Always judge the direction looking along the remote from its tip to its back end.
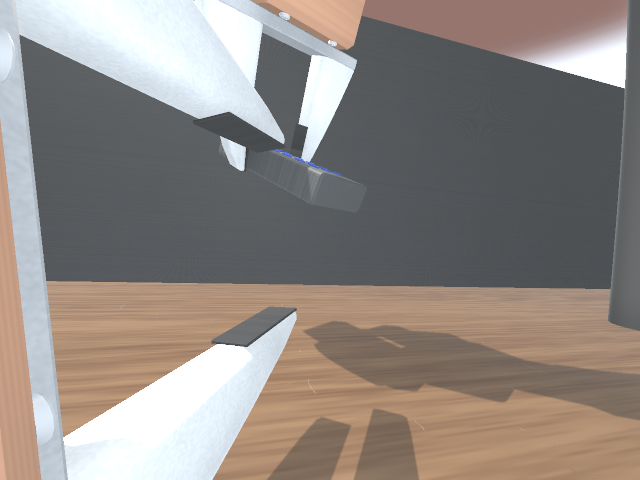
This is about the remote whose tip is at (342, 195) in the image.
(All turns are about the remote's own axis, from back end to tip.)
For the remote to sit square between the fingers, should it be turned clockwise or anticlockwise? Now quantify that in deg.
9 degrees anticlockwise
